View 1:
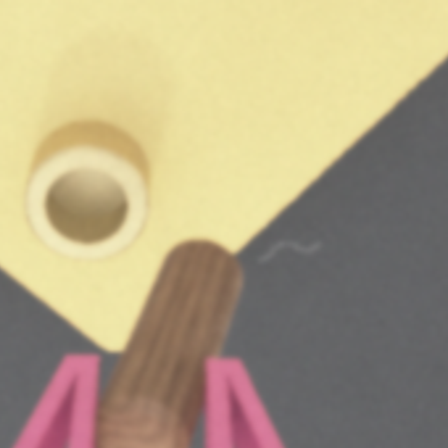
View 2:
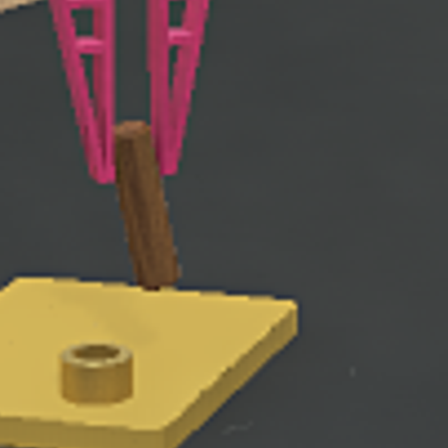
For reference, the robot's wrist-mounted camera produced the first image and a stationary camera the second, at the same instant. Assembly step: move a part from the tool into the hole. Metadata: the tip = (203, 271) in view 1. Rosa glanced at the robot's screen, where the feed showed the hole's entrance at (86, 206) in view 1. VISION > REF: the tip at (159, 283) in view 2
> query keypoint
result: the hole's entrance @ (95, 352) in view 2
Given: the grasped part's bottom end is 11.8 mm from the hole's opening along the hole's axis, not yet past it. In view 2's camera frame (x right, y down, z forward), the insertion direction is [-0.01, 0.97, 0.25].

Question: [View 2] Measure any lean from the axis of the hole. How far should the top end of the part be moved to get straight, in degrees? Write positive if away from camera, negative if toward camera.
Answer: +4°
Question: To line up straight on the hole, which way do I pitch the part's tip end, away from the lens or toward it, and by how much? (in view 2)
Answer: Toward the lens, 4°
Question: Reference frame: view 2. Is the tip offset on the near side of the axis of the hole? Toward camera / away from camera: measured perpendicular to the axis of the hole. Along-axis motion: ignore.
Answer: no
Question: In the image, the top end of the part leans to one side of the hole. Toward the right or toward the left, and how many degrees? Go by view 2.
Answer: Toward the left, 10°
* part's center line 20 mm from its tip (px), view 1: (162, 377)
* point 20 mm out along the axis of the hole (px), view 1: (74, 298)
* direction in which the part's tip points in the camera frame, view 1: [0.22, -0.48, 0.85]
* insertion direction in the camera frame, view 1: [0.03, -0.49, 0.87]
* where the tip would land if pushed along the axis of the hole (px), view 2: (159, 345)
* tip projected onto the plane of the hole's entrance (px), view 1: (201, 219)
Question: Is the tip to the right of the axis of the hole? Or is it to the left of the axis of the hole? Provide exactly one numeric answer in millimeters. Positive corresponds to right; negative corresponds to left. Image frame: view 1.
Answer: +12.0
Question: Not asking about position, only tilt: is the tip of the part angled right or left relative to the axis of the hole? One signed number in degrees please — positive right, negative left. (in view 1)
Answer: +11
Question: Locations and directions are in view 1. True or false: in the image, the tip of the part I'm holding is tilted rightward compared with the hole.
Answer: True
